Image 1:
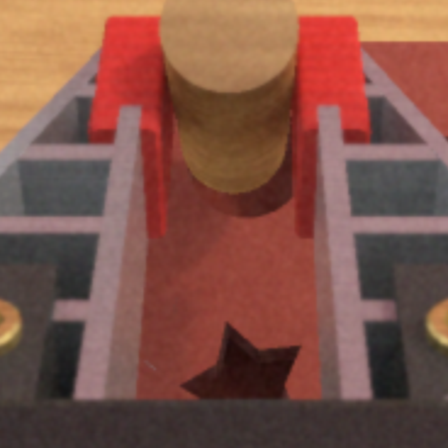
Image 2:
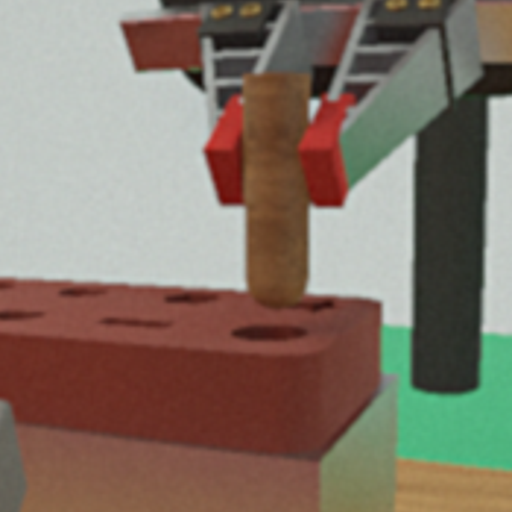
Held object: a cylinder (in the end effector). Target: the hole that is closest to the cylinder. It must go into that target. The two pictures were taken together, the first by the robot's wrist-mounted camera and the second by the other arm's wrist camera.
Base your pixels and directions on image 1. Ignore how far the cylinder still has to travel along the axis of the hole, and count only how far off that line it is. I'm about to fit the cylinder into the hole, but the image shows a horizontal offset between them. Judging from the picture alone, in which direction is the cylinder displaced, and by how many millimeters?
Left, 1.7 mm.

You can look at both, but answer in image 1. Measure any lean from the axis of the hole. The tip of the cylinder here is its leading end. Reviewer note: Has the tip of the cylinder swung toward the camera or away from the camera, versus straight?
The tip has swung 2.6° away from the camera.

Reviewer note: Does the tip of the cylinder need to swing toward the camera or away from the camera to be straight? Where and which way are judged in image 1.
The tip needs to swing 2.6° toward the camera.

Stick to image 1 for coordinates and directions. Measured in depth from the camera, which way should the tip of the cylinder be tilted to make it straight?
Toward the camera
